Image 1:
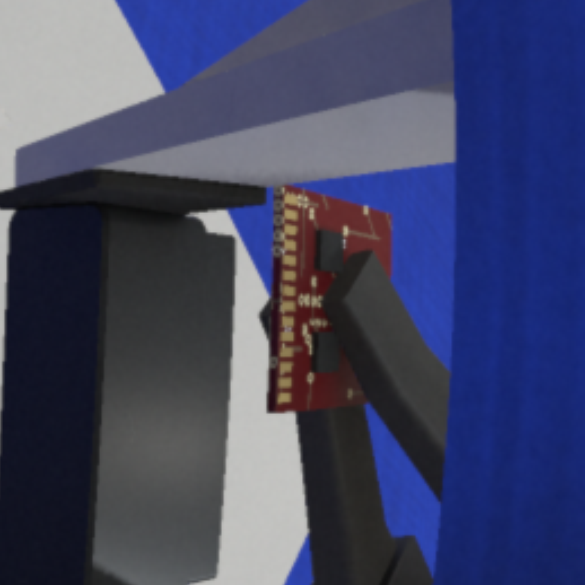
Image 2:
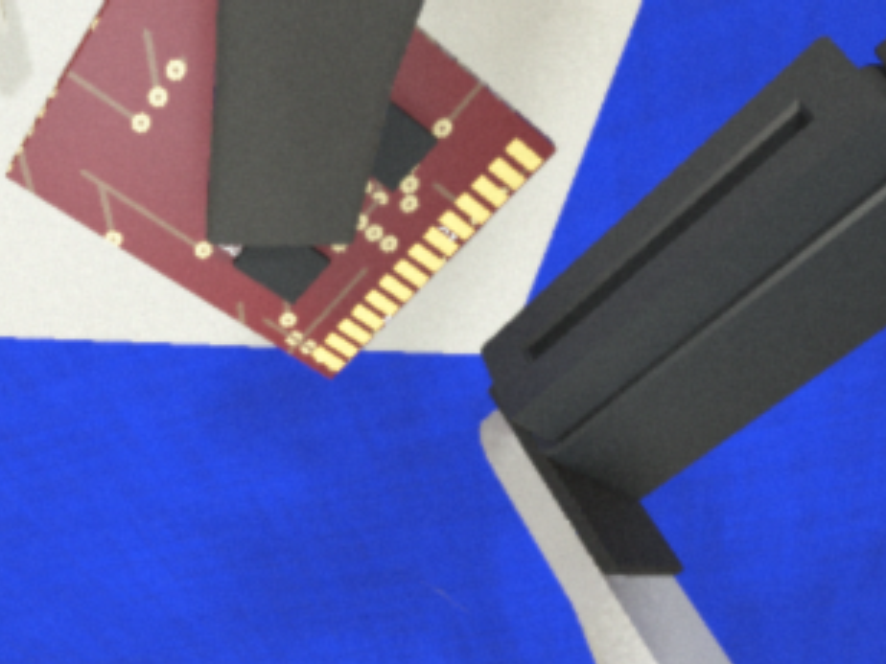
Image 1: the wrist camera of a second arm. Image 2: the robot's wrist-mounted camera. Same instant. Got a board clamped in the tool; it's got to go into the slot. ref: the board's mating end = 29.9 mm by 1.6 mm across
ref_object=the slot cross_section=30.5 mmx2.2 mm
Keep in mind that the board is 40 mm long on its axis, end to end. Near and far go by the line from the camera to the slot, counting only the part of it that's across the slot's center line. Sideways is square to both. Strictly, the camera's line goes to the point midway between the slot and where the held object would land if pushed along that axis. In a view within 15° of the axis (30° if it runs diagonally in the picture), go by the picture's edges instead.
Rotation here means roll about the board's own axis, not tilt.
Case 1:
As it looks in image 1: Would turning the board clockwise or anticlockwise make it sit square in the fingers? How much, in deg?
anticlockwise, 11°

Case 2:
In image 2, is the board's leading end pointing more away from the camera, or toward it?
away

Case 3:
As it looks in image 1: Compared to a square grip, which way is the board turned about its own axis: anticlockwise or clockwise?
clockwise

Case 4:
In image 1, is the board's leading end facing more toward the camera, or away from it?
toward
